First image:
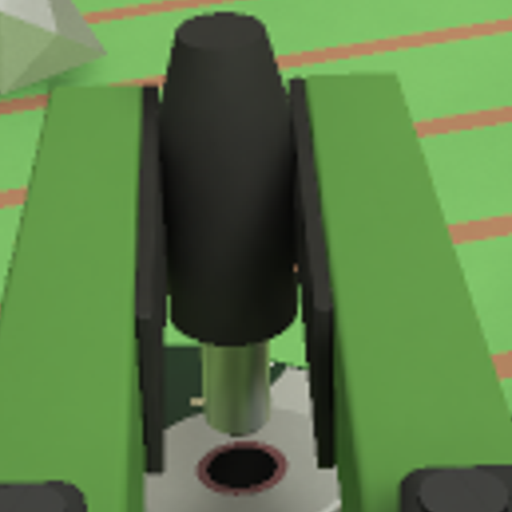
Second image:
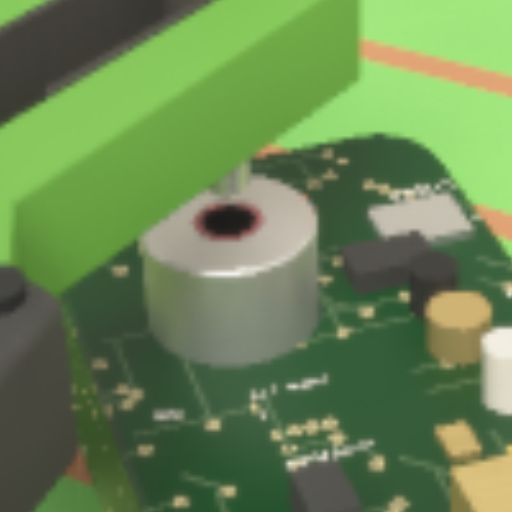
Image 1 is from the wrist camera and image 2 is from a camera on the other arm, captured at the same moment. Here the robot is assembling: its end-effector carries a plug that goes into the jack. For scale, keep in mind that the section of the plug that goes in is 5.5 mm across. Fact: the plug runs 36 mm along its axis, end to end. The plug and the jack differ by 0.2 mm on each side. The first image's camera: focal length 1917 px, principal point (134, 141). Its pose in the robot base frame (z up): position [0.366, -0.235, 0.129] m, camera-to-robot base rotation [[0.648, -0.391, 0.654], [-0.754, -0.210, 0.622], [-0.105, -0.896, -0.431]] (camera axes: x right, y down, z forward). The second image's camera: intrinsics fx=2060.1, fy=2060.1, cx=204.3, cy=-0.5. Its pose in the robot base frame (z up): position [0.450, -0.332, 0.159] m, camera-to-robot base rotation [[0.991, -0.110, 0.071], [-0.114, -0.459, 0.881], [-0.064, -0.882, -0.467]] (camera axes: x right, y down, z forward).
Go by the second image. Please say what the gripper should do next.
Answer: Swing the plug's back end 3° to the far side, pivoting on its tip. Then guide it straight in.
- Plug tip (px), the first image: (238, 422)
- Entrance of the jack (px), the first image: (242, 467)
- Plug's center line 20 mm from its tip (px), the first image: (228, 213)
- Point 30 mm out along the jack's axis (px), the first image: (210, 147)
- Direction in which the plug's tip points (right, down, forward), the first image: [0.06, 0.88, 0.46]
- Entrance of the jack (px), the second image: (228, 221)
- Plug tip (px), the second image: (226, 185)
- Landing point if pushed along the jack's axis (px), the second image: (228, 221)
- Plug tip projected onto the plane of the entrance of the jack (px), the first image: (242, 467)
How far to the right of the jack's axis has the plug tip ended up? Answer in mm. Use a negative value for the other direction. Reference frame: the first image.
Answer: 0.1
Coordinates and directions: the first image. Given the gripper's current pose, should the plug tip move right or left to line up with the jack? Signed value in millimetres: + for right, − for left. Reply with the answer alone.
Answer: -0.1
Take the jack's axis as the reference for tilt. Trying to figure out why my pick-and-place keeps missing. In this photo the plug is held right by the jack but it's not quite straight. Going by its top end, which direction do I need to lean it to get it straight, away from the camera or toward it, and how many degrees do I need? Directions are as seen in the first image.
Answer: Away from the camera, 2°
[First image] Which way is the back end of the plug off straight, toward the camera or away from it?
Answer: Toward the camera, by 2°.
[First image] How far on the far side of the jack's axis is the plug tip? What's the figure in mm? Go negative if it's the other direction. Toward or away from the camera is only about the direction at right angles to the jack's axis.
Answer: 0.0
